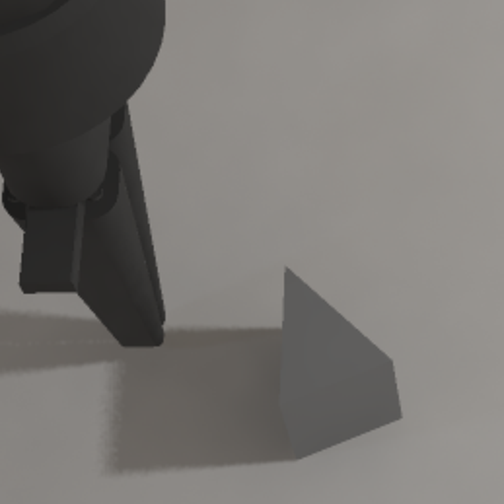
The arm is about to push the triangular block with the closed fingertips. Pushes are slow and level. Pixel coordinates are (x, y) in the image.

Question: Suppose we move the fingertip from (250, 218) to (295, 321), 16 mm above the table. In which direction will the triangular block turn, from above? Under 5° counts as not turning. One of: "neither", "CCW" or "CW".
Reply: neither
